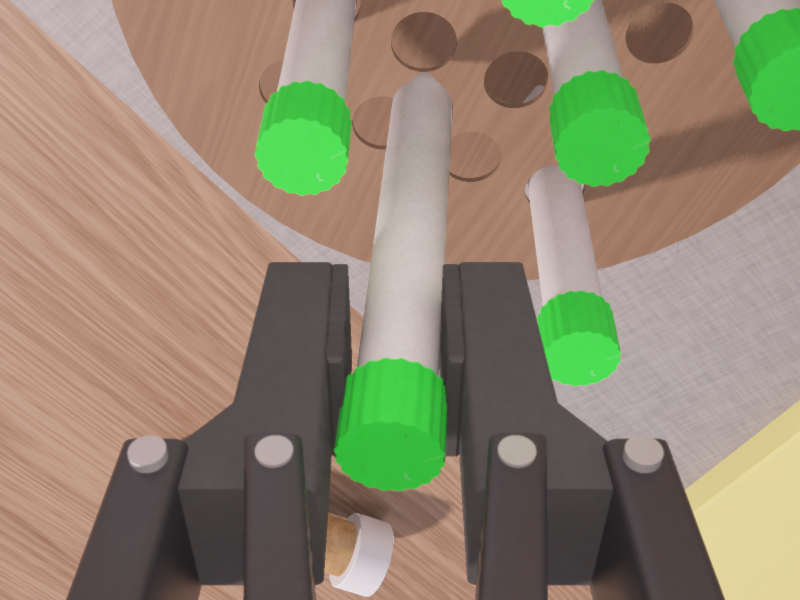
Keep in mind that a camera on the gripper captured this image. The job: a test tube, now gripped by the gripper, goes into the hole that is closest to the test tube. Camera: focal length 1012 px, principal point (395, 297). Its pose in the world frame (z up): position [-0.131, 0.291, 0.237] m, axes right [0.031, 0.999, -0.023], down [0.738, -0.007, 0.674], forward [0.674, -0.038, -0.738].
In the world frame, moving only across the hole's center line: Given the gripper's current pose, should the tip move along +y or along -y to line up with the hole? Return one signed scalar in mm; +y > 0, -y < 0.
-0.2
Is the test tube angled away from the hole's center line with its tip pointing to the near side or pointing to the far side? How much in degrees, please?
0.3° to the near side
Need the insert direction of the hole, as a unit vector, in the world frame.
[0.00, 0.00, -1.00]
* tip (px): (425, 78)
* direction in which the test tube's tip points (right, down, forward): [0.07, -0.68, 0.73]
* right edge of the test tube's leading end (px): (432, 78)
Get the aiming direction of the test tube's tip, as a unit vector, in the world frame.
[0.00, 0.05, -1.00]
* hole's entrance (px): (423, 42)
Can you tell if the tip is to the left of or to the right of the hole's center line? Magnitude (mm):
0.3 mm right
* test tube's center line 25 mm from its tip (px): (418, 147)
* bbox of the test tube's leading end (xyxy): [417, 71, 432, 84]
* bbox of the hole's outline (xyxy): [390, 11, 456, 71]
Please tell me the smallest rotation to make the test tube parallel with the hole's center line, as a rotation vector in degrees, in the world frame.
[-3, 0, 0]
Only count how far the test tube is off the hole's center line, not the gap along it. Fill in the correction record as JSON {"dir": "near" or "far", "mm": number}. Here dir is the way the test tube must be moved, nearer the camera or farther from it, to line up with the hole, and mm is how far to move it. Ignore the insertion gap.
{"dir": "near", "mm": 5.0}
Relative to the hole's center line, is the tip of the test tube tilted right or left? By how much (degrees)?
2.7° right
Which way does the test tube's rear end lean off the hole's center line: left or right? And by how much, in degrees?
2.7° left
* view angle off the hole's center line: 28.3°
